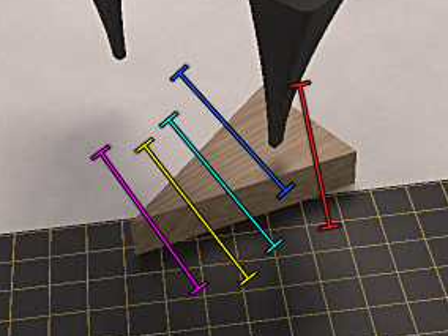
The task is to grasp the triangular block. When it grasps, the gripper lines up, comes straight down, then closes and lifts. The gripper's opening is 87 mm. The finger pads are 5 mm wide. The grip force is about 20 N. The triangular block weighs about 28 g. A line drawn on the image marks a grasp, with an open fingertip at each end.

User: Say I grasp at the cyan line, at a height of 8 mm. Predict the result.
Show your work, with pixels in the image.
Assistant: Open fingertips: (168, 119) and (274, 245)
Way in: clear.
The fingers overlap it by 10 mm from their tips.
Width at the pads: 29 mm
Once gripped, the pads press on it about 20° from head-on.
Weight: about 28 g
Center of mass: (252, 166), 15 mm horizontally from the middle of where it's gripped
The pads can hold that.
Answer: It's held firmly, and lifts cleanly.
